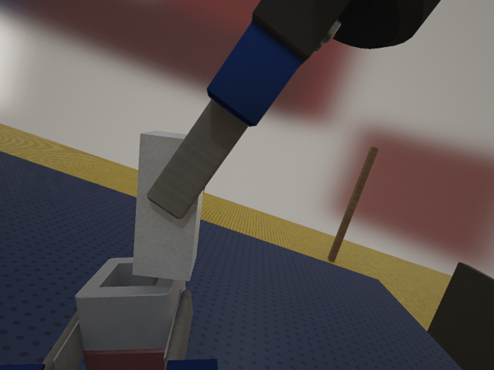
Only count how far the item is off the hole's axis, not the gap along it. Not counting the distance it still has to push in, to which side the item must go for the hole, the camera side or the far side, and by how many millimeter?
To the far side, 10.8 mm.

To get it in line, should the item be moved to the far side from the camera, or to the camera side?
To the far side from the camera, 10.8 mm.

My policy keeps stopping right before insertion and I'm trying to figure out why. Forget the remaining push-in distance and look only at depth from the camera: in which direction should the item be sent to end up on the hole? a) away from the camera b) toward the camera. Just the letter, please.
a

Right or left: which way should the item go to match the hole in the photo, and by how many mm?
Left, 10.4 mm

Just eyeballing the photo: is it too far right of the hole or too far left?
It's too far right.

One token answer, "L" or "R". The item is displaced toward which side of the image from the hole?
R

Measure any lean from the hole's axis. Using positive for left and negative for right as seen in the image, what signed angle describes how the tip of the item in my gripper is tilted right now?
8°

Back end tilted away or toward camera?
toward

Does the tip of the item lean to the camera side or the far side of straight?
It leans to the far side, by 4°.

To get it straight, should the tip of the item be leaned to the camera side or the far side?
Lean it 4° to the camera side.
